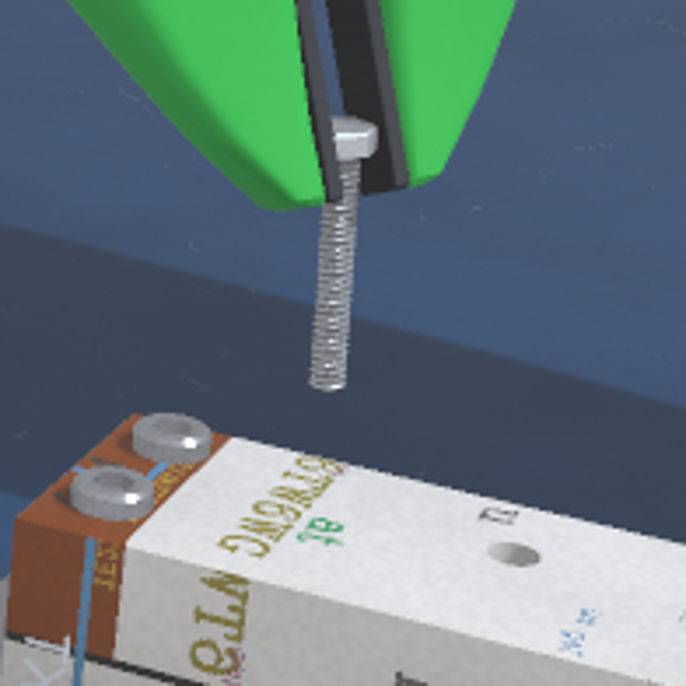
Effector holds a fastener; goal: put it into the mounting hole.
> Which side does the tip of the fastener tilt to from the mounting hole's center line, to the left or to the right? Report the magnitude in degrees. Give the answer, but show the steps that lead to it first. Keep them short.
Tip at (327, 384)
20 mm back along its center line: (343, 152)
If it were straight, that would be at (358, 153)
The difference has a component of 15.1 px to the left
At about 12.54 px/mm, that's 15.1 / 12.54 = 1.2 mm
Its tail end leans asin(1.2 / 20) = 3° that way, so its tip points to the right
So: 3 deg right
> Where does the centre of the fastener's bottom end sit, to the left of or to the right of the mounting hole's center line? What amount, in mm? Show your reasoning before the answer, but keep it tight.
Tip at (327, 384), mounting hole at (513, 554)
Gap along the axis ≈ 0.2 mm
Pushed straight in, it lands at (326, 386)
Its miss has a component of 209.3 px to the left
Scale that way ≈ 12.88 px/mm
Offset = 209.3 / 12.88 = 16.2 mm
So: 16.2 mm left
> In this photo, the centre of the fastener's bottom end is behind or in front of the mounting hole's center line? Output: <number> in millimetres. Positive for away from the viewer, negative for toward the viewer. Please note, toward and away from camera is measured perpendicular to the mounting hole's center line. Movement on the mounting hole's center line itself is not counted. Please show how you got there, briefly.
Tip at (327, 384), mounting hole at (513, 554)
Gap along the axis ≈ 0.2 mm
Pushed straight in, it lands at (326, 386)
Its miss has a component of 138.4 px away from the viewer
Scale that way ≈ 4.92 px/mm
Offset = 138.4 / 4.92 = 28.1 mm
So: 28.1
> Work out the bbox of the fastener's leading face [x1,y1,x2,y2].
[309, 377, 345, 391]
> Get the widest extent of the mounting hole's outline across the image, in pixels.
56
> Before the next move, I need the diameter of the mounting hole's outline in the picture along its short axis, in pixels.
23
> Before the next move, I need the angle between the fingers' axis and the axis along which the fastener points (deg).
22
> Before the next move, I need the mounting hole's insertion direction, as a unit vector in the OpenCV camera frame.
[-0.07, 0.90, 0.44]
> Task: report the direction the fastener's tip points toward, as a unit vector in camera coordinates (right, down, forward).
[-0.01, 0.90, 0.43]
